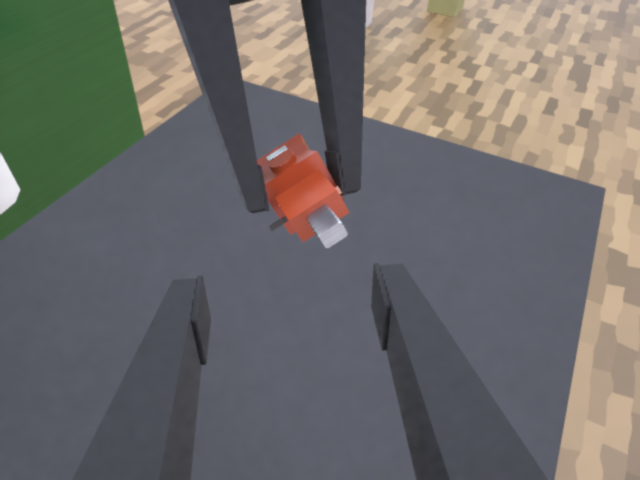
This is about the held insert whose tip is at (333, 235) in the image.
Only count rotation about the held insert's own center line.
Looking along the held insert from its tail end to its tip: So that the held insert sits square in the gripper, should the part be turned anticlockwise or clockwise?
anticlockwise
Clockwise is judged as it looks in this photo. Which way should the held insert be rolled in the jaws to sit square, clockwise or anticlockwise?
clockwise
